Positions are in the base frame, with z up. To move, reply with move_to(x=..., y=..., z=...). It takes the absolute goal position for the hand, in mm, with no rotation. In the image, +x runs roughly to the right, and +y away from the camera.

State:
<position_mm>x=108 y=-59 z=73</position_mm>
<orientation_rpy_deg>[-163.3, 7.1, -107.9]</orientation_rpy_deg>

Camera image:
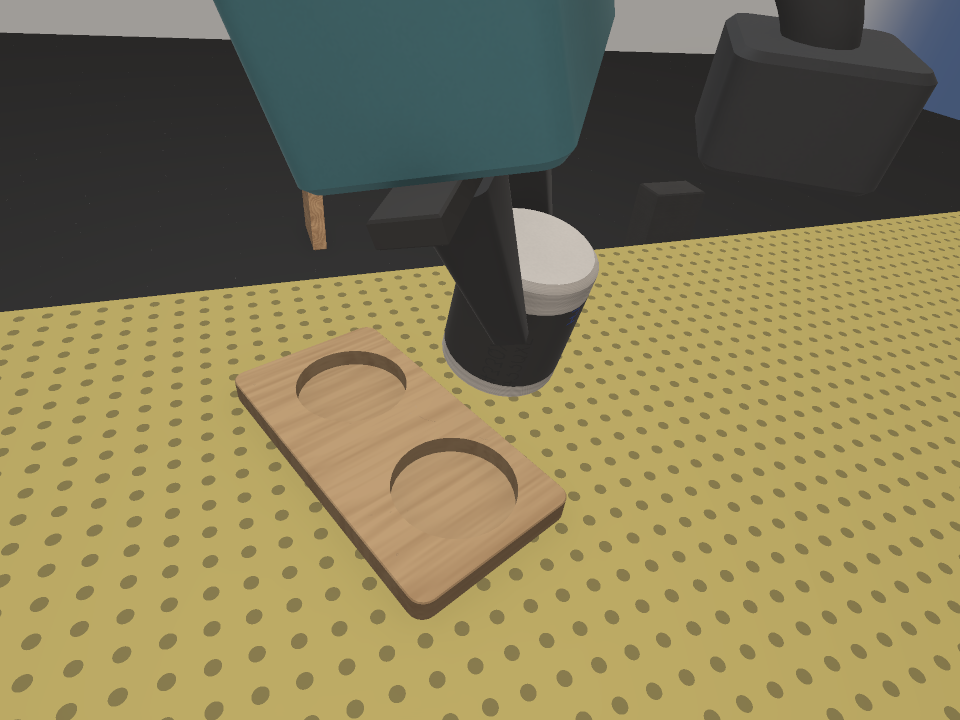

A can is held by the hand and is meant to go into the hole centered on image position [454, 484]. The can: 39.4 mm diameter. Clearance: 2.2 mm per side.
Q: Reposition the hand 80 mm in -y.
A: move_to(x=108, y=-139, z=73)
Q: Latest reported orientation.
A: [-163.3, 7.1, -107.9]
